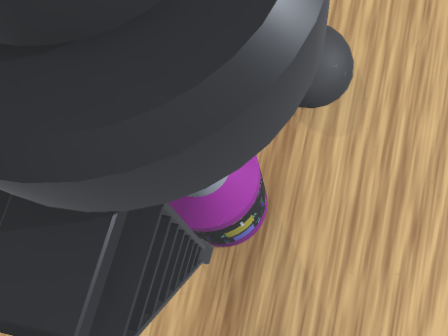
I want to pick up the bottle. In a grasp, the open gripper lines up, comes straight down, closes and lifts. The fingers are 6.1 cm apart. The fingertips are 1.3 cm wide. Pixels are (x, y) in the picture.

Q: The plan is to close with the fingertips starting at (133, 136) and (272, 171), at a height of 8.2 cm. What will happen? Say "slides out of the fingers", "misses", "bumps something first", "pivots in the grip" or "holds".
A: holds
